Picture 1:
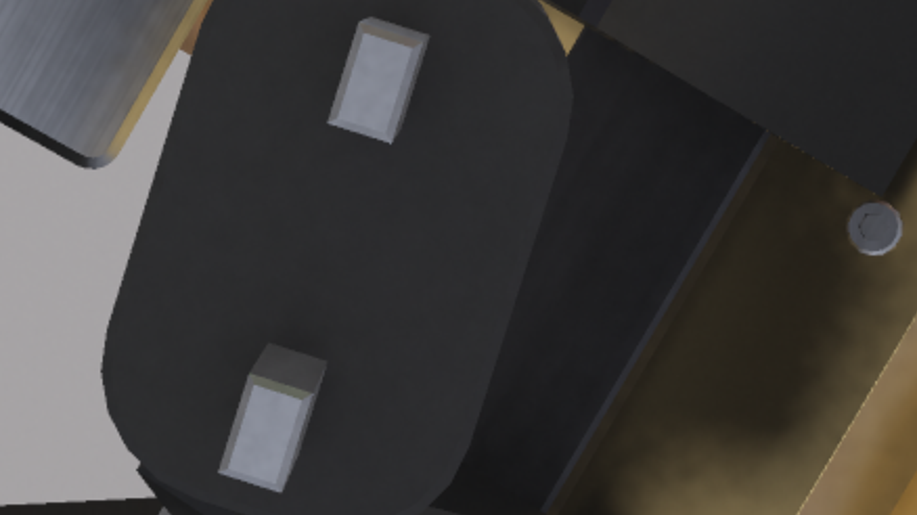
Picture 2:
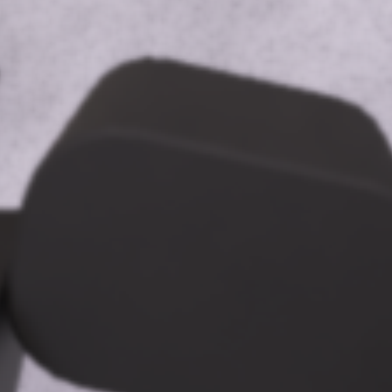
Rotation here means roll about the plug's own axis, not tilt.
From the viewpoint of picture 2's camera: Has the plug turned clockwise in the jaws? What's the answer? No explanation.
yes

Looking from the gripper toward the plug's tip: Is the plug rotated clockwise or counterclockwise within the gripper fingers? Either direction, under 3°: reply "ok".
clockwise
